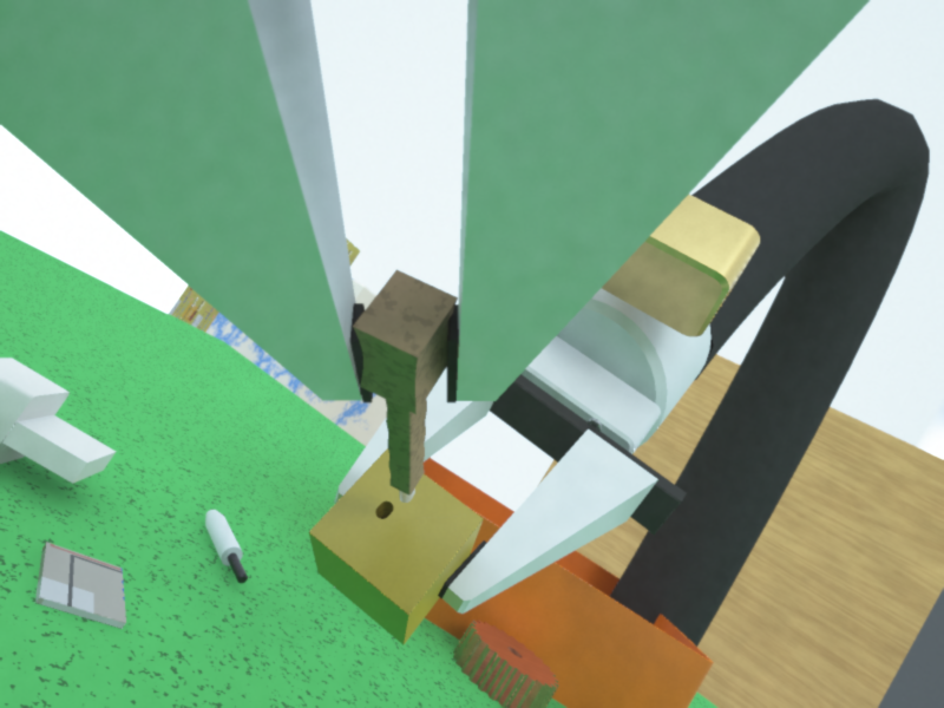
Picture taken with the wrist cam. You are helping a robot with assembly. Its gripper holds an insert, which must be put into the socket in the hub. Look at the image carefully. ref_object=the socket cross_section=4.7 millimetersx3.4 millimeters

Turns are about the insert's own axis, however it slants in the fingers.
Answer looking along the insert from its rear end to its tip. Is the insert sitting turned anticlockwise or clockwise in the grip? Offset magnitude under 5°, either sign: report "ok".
Clockwise
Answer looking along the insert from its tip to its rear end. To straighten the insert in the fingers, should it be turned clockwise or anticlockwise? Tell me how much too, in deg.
28° clockwise
